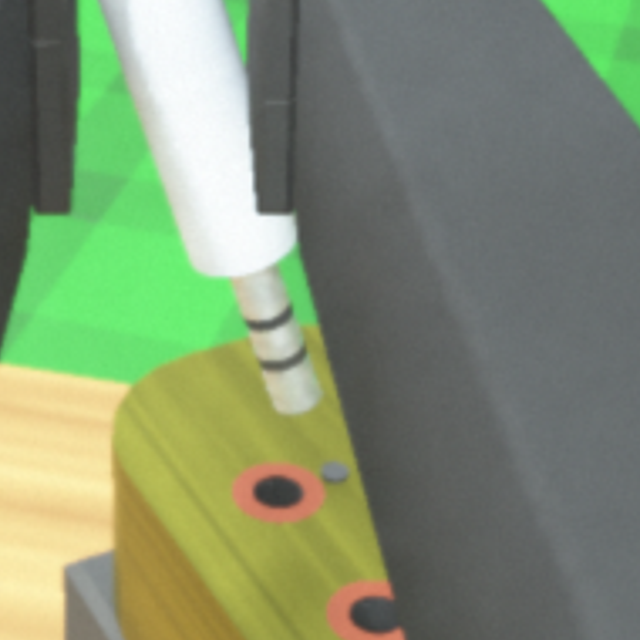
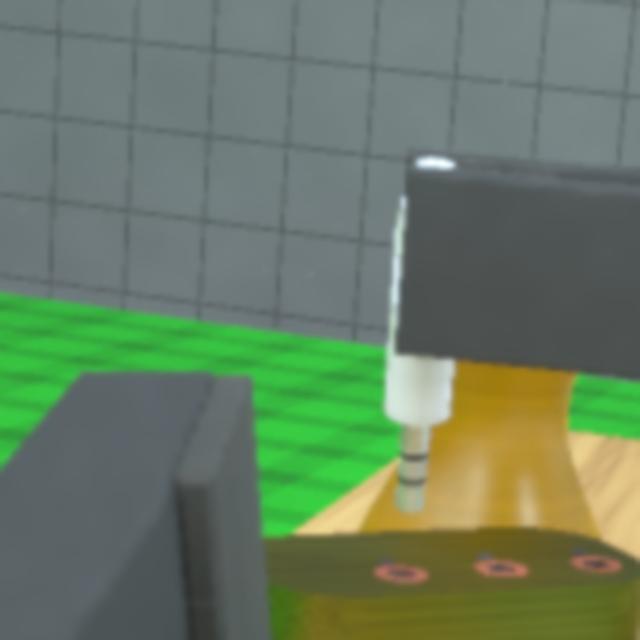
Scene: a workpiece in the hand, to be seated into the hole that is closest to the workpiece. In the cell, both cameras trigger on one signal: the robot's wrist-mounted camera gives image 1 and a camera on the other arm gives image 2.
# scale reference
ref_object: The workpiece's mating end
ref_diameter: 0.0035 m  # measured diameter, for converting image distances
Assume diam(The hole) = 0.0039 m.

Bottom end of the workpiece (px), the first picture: (299, 403)
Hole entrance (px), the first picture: (278, 492)
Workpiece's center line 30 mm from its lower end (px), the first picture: (175, 43)
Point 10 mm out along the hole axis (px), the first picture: (281, 380)
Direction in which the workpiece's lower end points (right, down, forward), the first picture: [0.30, 0.86, 0.41]
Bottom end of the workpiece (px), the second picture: (409, 508)
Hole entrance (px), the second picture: (401, 573)
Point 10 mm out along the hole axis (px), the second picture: (407, 496)
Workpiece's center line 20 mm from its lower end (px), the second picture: (420, 366)
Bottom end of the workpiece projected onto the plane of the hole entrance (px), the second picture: (404, 571)
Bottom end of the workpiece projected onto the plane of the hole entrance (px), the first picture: (296, 495)

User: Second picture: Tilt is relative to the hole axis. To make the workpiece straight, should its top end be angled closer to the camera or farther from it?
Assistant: It should be angled farther from the camera.

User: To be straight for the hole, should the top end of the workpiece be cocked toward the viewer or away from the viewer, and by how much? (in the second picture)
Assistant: Away from the viewer, 17°

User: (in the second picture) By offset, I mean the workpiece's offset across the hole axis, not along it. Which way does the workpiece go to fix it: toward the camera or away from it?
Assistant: Toward the camera, 1 mm.

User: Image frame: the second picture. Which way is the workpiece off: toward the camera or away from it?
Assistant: Away from the camera, 1 mm.
